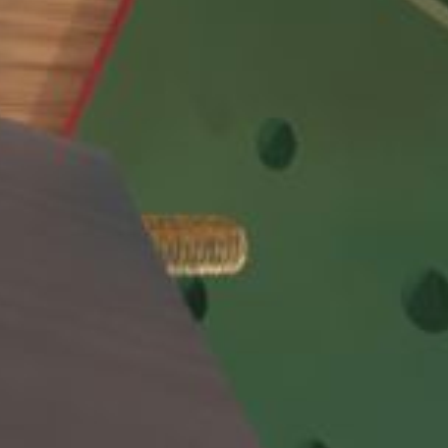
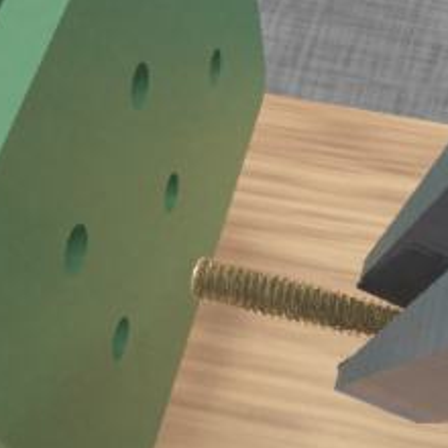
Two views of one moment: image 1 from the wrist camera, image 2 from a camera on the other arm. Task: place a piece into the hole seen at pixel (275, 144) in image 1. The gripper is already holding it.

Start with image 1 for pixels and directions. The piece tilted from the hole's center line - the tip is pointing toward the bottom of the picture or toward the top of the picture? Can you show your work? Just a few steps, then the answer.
Tip at [229, 245]
10 mm back along its center line: [159, 245]
If it were straight, that would be at [160, 250]
The difference has a component of 5.6 px toward the top of the picture
At about 10.13 px/mm, that's 5.6 / 10.13 = 0.6 mm
Its rear end leans asin(0.6 / 10) = 3° that way, so its tip points toward the bottom of the picture
=> Down

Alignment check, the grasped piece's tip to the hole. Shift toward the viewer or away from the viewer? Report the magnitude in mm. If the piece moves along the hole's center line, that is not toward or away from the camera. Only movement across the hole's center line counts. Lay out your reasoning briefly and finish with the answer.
Image 1: tip at [229, 245], hole at [275, 144]
Image 2: tip at [196, 277], hole at [120, 338]
Let g be the gap along the axis, d the offset away from image 1's camera, and s the offset downward in image 1
s ≈ 11.1 mm
In image 1 it looks 5.3 mm out along the axis: 0.67 g + 0.74 d - 0.05 s = 5.3
In image 2 it looks 8.0 mm out along the axis: 0.95 g + 0.29 d - 0.11 s = 8.0
Solving: g = 10.1 mm, d = -1.2 mm
=> Away, 1.2 mm
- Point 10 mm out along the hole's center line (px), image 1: [215, 143]
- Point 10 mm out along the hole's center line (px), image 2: [190, 352]
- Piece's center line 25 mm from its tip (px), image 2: [376, 320]
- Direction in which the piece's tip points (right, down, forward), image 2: [-0.97, -0.23, 0.06]
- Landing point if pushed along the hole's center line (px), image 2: [125, 263]
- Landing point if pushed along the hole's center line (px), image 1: [290, 240]
